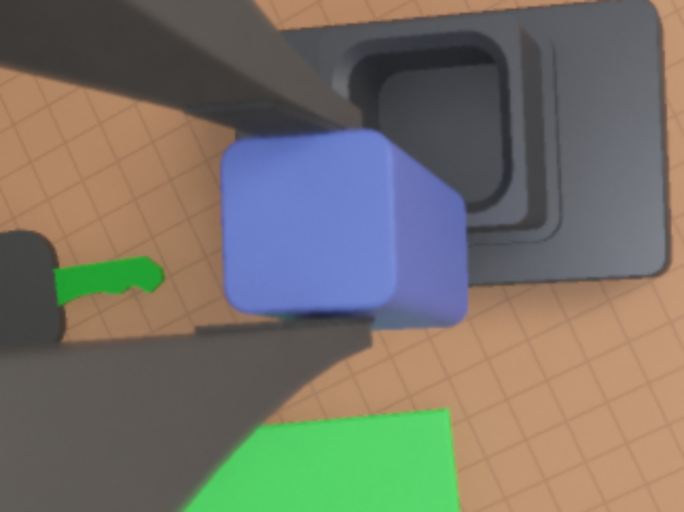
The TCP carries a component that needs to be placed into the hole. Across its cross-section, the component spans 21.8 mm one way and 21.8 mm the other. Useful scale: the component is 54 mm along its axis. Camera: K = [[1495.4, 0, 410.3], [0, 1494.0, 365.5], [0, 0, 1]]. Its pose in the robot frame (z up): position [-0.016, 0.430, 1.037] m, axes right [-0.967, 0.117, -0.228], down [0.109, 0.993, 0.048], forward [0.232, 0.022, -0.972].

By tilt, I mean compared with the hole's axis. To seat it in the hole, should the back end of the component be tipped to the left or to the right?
left
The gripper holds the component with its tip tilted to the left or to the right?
The tip is tilted to the left.
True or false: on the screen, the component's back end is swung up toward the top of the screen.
True
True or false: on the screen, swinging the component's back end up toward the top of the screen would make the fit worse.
True
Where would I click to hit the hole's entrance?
(421, 125)
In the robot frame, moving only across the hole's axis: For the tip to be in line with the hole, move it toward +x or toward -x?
-x
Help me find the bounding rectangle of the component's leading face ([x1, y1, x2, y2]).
[332, 190, 466, 329]
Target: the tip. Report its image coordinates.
(399, 260)
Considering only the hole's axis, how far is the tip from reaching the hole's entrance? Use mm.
Hard to tell when looking along the axis: roughly 0 to 17 mm. A look from the side would help.
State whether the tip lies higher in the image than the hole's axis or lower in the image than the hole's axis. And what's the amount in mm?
Lower, 21 mm
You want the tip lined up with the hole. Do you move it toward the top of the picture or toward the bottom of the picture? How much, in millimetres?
Up, 21 mm
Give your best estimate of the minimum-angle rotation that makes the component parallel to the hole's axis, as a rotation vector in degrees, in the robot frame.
[-4, 2, 0]
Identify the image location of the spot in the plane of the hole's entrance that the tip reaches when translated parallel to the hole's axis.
(402, 260)
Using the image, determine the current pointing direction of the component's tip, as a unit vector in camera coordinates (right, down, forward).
[0.20, 0.02, 0.98]
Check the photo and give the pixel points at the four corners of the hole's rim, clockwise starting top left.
(342, 54), (494, 40), (502, 199), (350, 208)
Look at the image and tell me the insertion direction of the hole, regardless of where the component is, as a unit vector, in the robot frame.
[0.00, 0.00, -1.00]
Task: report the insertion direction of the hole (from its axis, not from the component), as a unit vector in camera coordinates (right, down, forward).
[0.23, -0.05, 0.97]
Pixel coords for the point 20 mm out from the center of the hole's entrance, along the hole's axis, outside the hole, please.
(391, 111)
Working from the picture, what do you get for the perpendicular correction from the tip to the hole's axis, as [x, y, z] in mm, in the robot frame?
[-5.6, -20.8, 0.0]
